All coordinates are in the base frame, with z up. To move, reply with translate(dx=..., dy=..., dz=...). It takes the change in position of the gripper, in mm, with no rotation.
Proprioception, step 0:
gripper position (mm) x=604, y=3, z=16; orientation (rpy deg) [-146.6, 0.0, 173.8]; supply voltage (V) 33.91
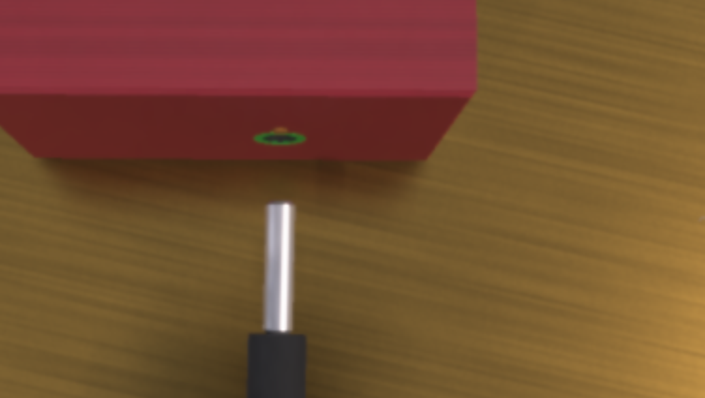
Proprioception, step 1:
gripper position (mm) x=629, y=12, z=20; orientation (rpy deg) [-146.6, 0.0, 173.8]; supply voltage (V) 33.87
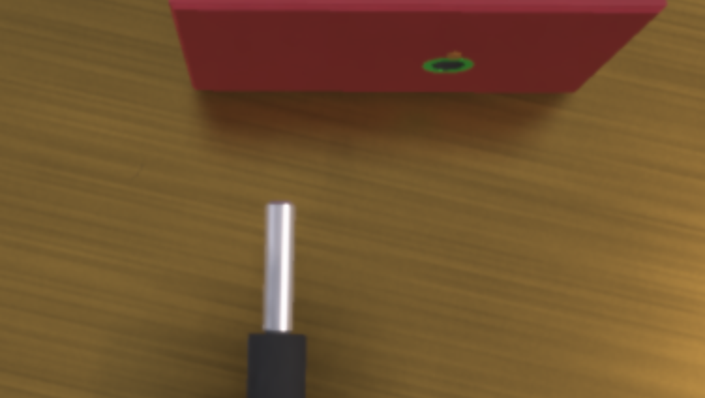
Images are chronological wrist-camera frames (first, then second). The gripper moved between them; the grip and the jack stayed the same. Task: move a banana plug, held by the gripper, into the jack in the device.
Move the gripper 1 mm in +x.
translate(dx=1, dy=0, dz=0)

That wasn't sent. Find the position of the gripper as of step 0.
x=604, y=3, z=16
